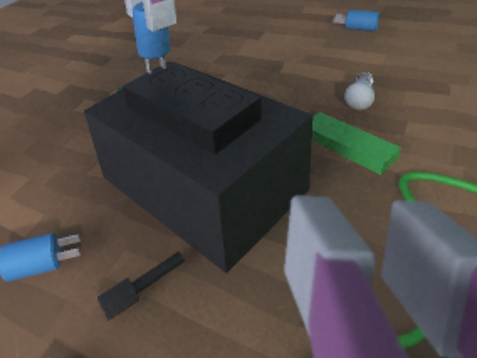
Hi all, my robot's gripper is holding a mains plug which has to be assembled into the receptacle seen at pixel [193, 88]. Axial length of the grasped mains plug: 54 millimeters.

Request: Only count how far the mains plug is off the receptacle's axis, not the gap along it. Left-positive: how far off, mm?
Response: 26.3 mm
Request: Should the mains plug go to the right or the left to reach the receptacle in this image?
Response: The right
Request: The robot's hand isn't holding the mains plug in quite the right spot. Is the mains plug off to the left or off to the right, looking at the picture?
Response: It's off to the left.
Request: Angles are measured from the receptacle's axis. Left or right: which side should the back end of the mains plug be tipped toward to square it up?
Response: Left
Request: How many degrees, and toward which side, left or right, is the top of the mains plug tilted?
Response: 3.2 degrees, right
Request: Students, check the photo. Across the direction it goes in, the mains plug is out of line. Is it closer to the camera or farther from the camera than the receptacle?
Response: Farther
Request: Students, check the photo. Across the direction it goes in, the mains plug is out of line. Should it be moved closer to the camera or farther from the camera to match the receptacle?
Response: Closer
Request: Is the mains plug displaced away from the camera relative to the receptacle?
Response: Yes
